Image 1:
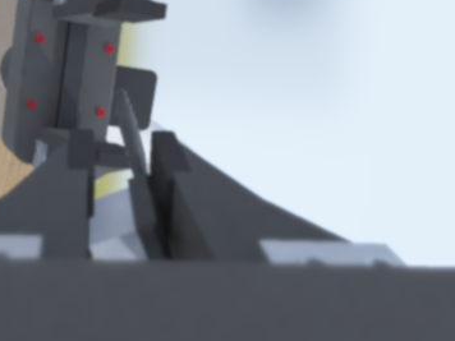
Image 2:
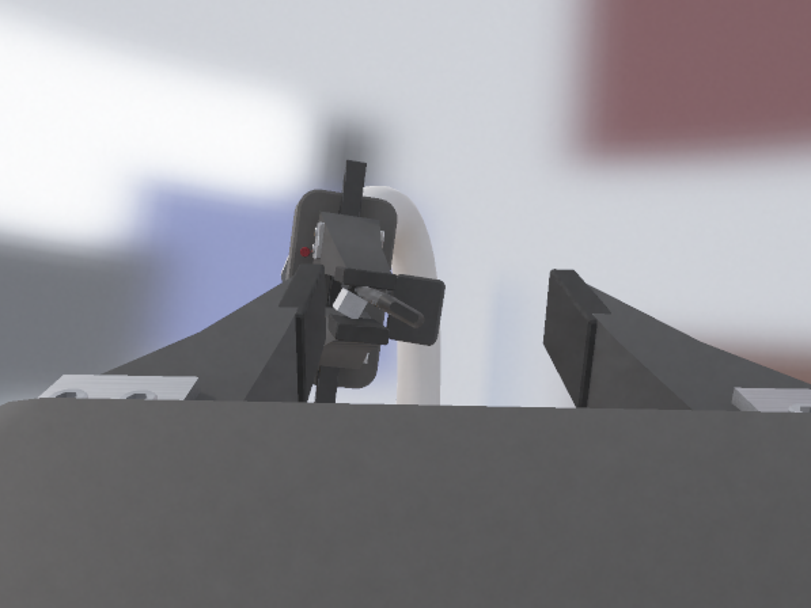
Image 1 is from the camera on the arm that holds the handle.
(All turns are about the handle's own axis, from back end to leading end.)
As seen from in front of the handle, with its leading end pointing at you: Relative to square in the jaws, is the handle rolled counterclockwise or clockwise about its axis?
clockwise
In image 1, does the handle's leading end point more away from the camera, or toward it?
away
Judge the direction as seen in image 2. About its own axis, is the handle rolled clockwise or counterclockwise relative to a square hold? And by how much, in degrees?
clockwise, 23°
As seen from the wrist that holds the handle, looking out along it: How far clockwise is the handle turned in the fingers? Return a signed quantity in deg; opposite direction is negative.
-23
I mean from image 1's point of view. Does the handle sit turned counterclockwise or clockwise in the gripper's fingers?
counterclockwise
